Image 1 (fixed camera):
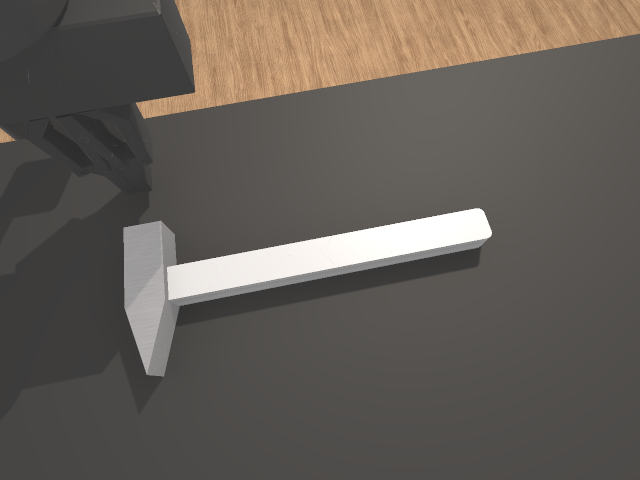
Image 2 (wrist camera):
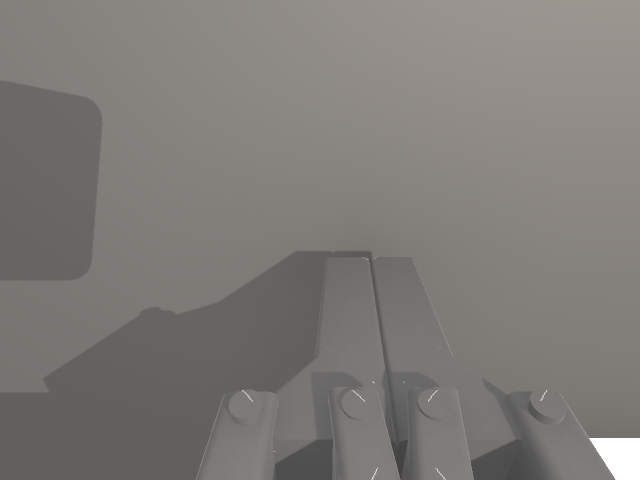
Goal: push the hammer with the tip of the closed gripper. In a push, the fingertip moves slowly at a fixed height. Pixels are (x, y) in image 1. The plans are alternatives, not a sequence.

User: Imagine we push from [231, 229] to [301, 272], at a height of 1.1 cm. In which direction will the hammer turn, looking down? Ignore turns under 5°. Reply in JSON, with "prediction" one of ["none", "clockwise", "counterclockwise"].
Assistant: {"prediction": "clockwise"}

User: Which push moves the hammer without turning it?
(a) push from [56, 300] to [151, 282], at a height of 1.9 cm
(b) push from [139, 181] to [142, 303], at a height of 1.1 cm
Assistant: (a)

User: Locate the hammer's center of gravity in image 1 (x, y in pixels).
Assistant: [175, 280]

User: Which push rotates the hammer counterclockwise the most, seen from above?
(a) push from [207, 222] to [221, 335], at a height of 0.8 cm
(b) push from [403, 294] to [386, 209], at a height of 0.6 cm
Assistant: (b)

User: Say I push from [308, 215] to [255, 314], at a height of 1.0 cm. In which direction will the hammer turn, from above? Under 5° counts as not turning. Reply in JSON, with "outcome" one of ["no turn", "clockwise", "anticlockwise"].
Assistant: {"outcome": "clockwise"}

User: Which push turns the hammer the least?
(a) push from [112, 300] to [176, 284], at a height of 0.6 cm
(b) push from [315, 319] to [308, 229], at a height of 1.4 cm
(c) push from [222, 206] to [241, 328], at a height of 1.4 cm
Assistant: (a)

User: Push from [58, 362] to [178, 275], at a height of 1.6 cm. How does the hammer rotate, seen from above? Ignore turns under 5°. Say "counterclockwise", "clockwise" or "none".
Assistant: none

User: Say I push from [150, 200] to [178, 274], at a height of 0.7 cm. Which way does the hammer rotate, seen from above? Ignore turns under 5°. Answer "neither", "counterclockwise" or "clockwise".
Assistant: neither
